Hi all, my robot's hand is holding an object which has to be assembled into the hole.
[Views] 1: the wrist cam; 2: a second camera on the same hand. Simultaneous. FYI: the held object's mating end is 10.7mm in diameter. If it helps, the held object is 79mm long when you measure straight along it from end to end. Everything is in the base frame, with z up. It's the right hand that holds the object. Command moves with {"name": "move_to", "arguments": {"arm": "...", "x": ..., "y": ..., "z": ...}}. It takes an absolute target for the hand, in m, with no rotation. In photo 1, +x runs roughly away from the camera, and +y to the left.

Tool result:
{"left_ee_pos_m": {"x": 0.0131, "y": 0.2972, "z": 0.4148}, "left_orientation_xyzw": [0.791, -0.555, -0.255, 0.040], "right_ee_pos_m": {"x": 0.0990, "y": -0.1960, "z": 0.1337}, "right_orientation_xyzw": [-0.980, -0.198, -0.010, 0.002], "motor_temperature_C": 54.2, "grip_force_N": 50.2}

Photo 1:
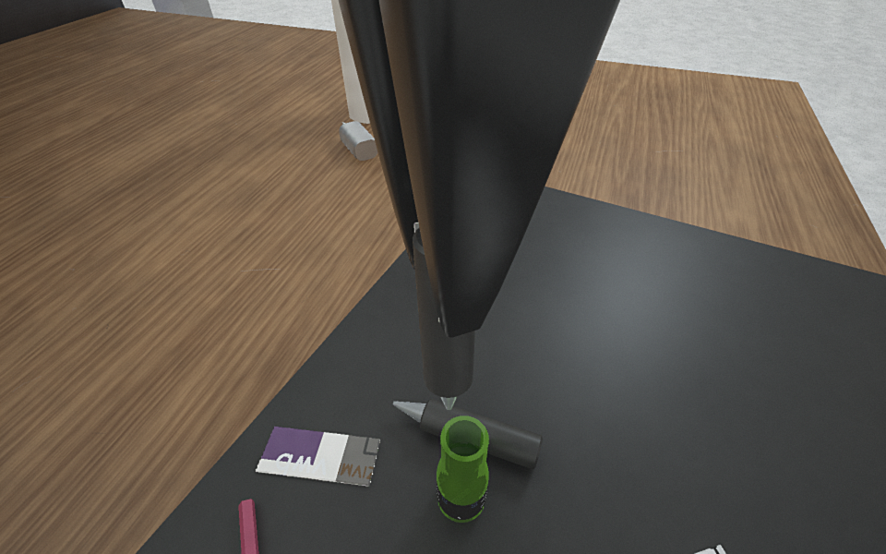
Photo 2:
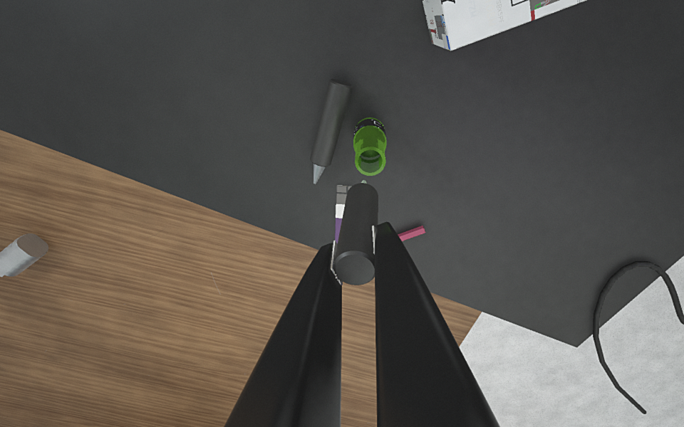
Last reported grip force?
50.2 N

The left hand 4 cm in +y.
{"name": "move_to", "arguments": {"arm": "left", "x": 0.0131, "y": 0.3372, "z": 0.4148}}

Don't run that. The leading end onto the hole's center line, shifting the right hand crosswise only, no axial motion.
{"name": "move_to", "arguments": {"arm": "right", "x": 0.0952, "y": -0.2022, "z": 0.1337}}
